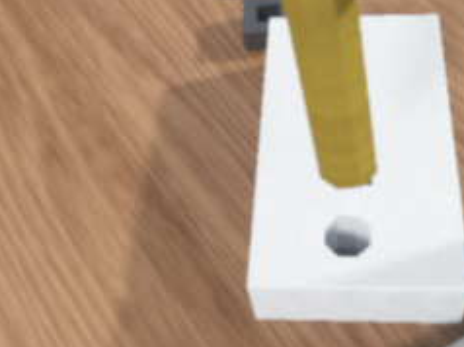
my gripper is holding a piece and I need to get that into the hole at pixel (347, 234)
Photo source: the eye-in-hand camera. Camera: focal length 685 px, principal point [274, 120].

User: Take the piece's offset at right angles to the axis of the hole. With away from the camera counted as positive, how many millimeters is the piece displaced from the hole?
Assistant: -7.7 mm
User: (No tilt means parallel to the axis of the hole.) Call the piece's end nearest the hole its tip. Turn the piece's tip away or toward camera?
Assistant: away
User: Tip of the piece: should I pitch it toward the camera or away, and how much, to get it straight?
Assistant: Away, 8°
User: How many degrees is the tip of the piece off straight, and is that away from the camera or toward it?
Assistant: 8°, toward the camera
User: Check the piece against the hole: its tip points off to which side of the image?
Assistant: Right
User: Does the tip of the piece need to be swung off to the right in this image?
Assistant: No.
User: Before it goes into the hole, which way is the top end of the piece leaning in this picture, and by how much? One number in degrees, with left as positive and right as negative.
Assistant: 6°
